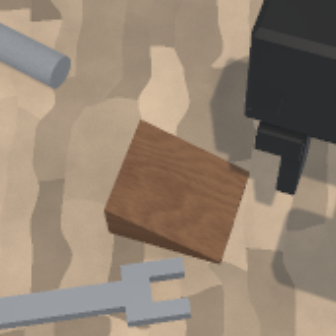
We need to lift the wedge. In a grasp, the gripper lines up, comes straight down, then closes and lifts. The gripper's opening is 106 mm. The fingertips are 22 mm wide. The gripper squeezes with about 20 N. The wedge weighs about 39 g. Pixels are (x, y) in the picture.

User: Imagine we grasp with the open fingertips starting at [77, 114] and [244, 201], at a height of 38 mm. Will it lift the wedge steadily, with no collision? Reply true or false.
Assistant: false
